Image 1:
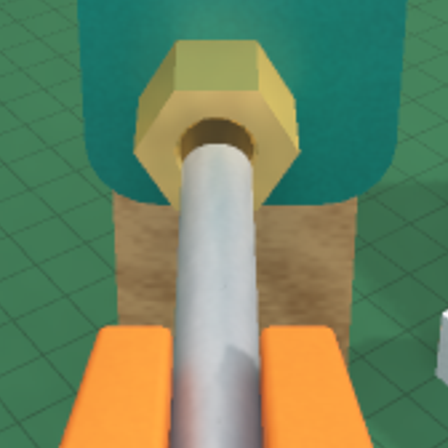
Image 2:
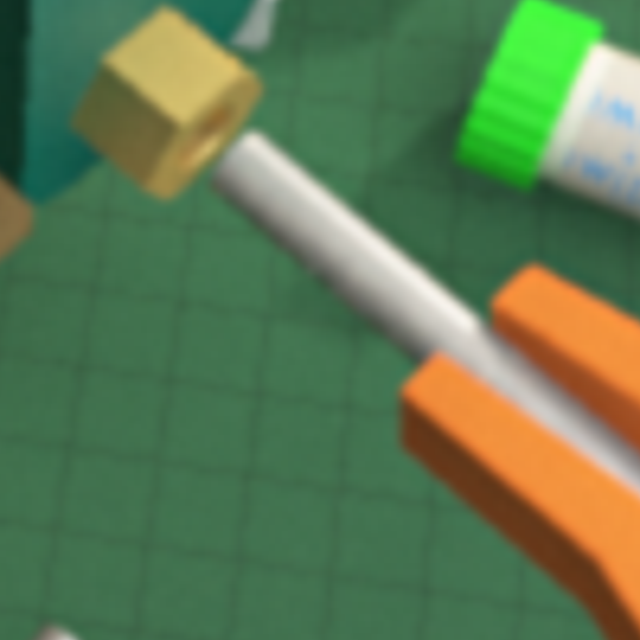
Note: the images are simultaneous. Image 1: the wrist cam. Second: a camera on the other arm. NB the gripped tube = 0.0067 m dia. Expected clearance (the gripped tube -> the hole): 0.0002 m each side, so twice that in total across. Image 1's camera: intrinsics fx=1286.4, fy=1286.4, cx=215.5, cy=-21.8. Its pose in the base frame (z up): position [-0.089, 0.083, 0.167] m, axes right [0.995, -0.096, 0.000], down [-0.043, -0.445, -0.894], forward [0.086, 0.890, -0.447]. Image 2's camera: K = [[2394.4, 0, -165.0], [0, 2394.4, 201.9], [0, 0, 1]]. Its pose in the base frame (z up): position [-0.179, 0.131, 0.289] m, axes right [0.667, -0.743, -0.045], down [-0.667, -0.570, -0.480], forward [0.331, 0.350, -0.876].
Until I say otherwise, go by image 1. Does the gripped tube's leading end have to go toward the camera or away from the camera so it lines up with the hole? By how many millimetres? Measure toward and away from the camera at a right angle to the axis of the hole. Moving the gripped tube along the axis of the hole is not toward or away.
0 mm
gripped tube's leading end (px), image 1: (216, 172)
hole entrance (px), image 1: (216, 152)
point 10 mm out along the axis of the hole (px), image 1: (216, 215)
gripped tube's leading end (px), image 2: (233, 160)
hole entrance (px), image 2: (205, 137)
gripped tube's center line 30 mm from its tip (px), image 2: (488, 376)
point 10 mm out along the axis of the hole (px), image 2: (286, 205)
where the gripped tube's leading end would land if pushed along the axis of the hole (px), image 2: (205, 136)
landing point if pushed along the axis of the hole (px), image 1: (216, 151)
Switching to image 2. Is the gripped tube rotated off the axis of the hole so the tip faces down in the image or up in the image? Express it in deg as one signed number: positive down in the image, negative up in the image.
-0.1
